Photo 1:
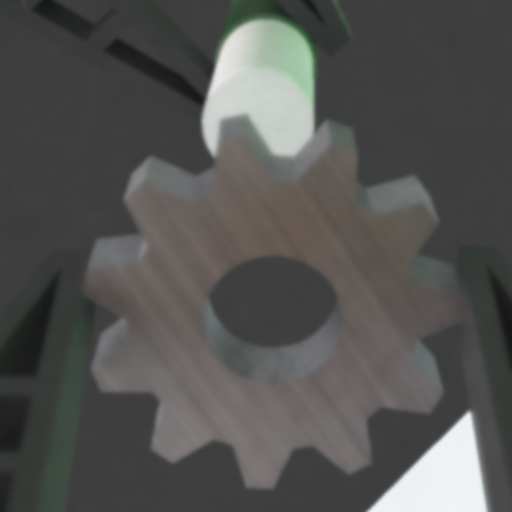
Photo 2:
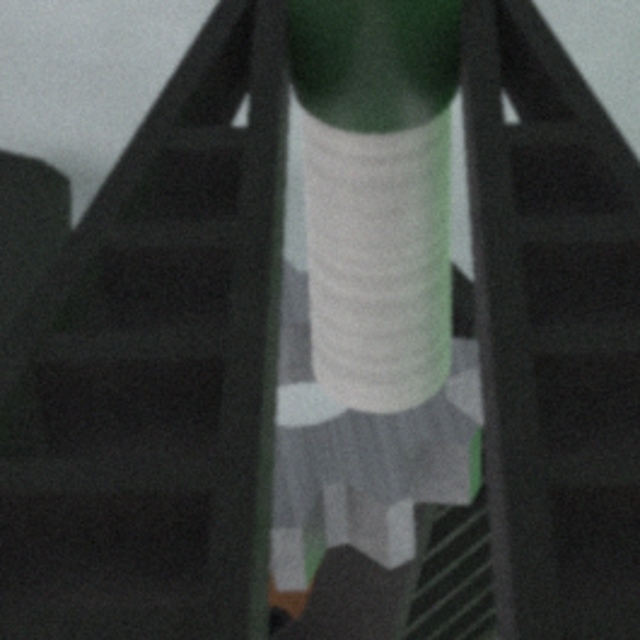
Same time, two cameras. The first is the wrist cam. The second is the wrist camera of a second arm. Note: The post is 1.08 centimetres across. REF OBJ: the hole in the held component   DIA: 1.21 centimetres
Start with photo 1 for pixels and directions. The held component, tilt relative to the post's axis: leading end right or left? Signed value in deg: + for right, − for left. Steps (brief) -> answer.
Leading end at [273, 288]
10 mm back along its center line: [273, 331]
If it were straight, that would be at [270, 330]
The difference has a component of 3.1 px right
At about 11.68 px/mm, that's 3.1 / 11.68 = 0.3 mm
Its back end leans asin(0.3 / 10) = 2° that way, so its leading end points left
So: -2
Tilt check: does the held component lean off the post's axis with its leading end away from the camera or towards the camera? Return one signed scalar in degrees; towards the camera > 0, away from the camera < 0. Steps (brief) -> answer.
If it were straight, the held component would be seen about 21° from end-on
It's seen about 22° from end-on
Its back end leans 22 - 21 = 1° away from the camera, so its leading end points towards the camera
So: +1
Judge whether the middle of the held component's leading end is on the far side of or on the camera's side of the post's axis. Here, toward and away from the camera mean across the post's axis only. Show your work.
Photo 1: leading end at [273, 288], post at [258, 124]
Photo 2: leading end at [299, 372], post at [381, 362]
Let g be the gap along the axis, d the offset away from photo 1's camera, and s the offset to the right in photo 1
s ≈ 2.9 mm
In photo 1 it looks 14.7 mm out along the axis: 0.25 g + 0.97 d - 0.04 s = 14.7
In photo 2 it looks 0.8 mm out along the axis: 0.71 g - 0.47 d - 0.52 s = 0.8
Solving: g = 11.4 mm, d = 12.3 mm
So: far side
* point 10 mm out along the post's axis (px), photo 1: [254, 152]
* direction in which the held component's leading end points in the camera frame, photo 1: [-0.02, -0.35, 0.94]
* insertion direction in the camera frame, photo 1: [0.01, -0.35, 0.94]
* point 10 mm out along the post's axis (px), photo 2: [383, 450]
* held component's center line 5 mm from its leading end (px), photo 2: [302, 412]
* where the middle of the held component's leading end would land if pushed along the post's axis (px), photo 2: [293, 274]
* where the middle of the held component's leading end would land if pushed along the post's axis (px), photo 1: [275, 246]
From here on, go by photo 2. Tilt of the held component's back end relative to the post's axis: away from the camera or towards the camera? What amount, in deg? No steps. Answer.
away, 1°
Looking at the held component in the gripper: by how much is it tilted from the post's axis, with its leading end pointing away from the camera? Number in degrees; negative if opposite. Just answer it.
-1
